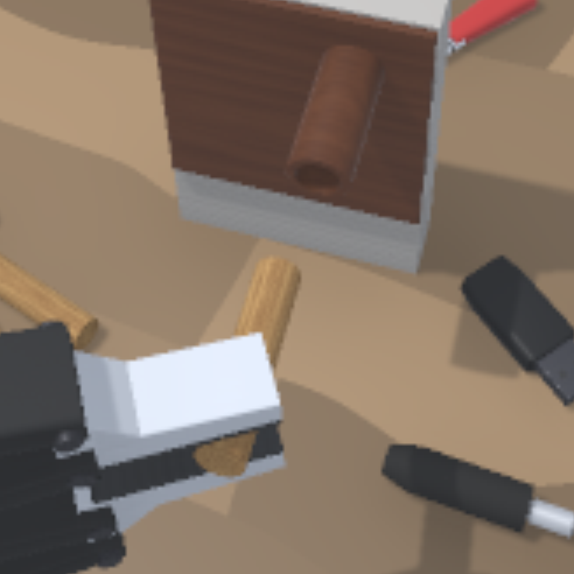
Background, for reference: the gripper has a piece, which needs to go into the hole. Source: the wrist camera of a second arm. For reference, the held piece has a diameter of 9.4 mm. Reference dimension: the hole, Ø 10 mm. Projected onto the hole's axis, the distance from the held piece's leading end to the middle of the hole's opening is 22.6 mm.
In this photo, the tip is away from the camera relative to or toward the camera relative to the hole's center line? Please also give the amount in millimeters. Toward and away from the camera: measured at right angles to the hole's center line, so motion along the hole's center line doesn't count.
away, 1.1 mm
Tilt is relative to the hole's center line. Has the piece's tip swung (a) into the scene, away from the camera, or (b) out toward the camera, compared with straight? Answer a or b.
a
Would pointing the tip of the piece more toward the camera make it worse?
No
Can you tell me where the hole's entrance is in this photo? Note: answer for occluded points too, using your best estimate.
[317, 179]
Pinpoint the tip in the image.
[278, 272]
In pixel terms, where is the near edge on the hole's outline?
[321, 166]
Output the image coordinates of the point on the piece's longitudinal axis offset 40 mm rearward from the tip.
[222, 452]
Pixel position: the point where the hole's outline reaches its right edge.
[340, 186]
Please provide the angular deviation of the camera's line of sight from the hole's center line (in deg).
57.6°
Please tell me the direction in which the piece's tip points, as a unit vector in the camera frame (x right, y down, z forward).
[0.24, -0.61, 0.75]
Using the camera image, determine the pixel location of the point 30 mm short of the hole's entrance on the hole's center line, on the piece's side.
[277, 305]
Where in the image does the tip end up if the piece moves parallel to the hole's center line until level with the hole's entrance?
[308, 179]
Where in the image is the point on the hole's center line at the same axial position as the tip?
[288, 272]
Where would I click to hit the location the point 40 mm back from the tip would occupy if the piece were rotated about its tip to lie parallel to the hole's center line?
[216, 464]
